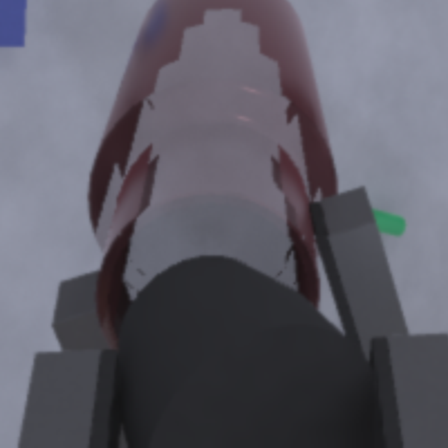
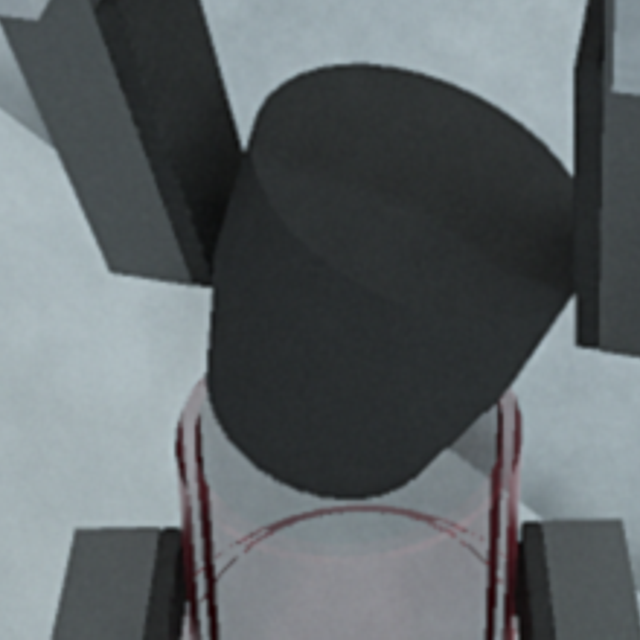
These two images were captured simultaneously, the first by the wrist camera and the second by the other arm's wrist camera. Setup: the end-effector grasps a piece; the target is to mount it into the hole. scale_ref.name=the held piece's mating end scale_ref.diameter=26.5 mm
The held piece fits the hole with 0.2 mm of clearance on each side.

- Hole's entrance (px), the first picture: [208, 297]
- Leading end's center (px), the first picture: [196, 330]
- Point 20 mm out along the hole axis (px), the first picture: [204, 387]
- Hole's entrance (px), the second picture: [350, 420]
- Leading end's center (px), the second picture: [325, 393]
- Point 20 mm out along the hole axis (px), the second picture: [347, 230]
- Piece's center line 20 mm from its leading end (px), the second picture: [406, 223]
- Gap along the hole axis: 4.5 mm
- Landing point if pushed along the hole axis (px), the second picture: [326, 434]
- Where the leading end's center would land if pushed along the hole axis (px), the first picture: [197, 312]
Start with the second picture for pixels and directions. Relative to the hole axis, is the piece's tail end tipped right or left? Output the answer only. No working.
Right
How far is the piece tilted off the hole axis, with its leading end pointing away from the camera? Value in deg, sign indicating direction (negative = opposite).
7
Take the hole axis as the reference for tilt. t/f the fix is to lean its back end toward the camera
false
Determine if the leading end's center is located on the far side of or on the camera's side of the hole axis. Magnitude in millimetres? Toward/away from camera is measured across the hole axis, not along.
Camera's side, 1.5 mm
